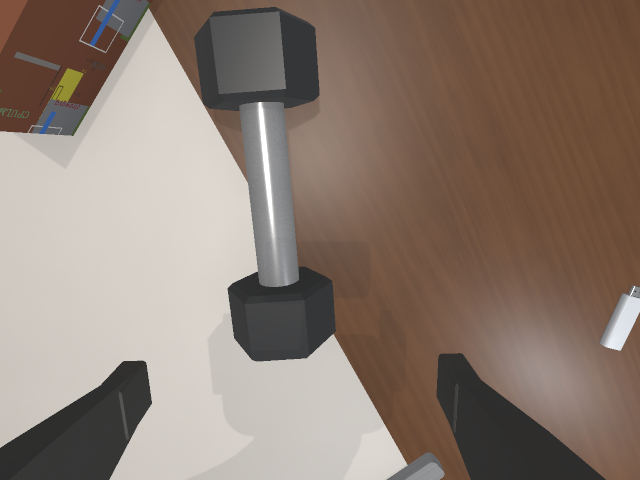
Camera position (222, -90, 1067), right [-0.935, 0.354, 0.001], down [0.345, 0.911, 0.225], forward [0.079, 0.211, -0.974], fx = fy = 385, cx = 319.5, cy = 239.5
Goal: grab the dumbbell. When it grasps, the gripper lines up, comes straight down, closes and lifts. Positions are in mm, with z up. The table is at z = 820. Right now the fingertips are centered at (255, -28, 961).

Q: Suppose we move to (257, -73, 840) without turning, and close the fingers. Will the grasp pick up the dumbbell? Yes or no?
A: Yes
